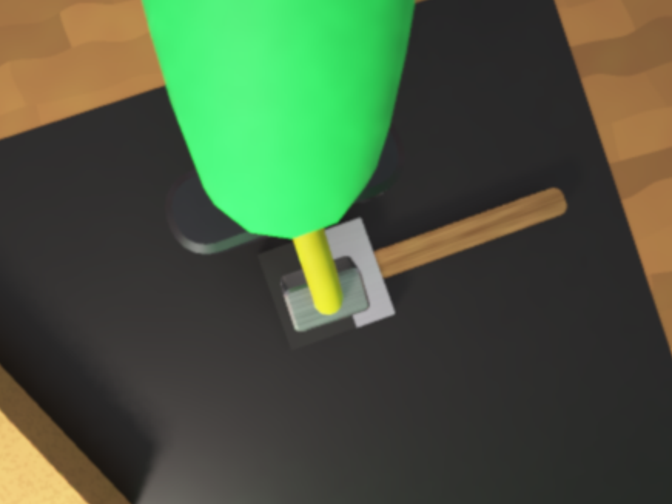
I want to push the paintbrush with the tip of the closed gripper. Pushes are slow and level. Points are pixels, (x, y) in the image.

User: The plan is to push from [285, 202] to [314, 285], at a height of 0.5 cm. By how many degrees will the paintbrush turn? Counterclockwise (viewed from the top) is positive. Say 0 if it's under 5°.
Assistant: 16
